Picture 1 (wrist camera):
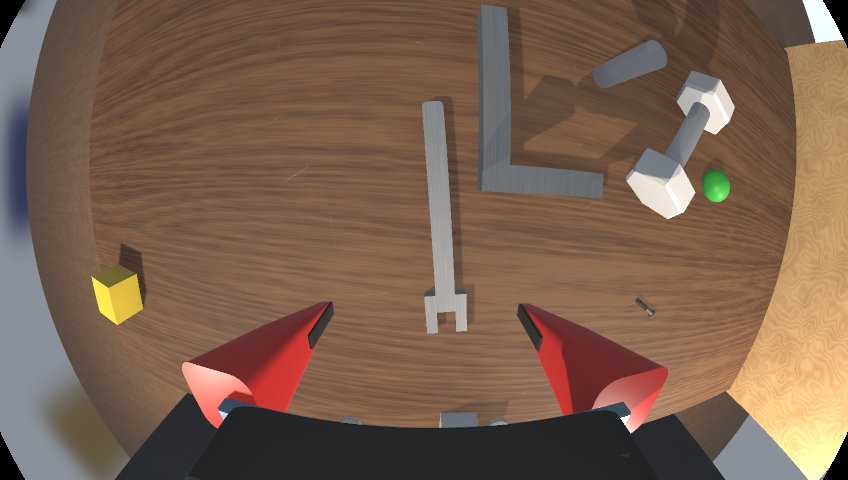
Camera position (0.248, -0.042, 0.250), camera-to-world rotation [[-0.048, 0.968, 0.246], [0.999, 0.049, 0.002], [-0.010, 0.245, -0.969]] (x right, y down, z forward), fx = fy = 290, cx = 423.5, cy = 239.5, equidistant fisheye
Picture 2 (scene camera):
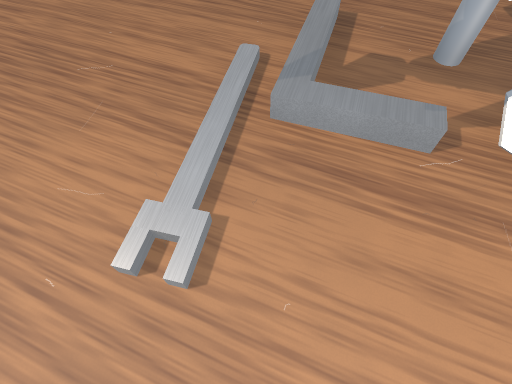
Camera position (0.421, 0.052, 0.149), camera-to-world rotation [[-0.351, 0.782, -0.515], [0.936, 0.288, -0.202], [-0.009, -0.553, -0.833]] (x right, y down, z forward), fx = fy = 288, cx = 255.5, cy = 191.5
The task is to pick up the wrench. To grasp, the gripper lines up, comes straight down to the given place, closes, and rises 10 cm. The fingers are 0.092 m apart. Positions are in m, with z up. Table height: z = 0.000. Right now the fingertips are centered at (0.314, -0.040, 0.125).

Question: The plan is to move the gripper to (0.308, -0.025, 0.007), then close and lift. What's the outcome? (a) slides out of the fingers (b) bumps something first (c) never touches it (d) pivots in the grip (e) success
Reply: e

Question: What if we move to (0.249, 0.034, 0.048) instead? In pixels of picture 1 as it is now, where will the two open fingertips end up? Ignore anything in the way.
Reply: (469, 176) and (585, 183)

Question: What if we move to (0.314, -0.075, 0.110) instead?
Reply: (283, 289) and (445, 295)

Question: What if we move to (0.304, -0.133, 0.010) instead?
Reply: (276, 230) and (371, 230)

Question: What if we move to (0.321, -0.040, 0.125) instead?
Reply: (334, 319) and (515, 321)
